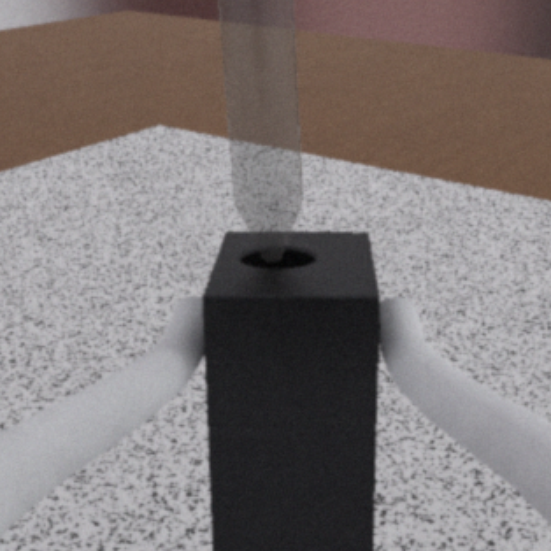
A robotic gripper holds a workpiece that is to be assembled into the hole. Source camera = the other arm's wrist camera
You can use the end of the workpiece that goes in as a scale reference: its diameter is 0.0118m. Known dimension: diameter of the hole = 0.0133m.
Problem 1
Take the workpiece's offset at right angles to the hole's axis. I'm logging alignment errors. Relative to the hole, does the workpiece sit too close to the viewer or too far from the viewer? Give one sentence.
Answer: It sits too close to the viewer.
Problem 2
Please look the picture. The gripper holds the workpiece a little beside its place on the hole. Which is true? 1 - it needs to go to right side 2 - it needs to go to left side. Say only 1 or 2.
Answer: 1
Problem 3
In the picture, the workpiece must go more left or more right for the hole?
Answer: More right
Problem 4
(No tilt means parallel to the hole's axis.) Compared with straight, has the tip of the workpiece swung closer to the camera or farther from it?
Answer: farther
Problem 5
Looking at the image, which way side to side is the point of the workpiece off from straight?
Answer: Right
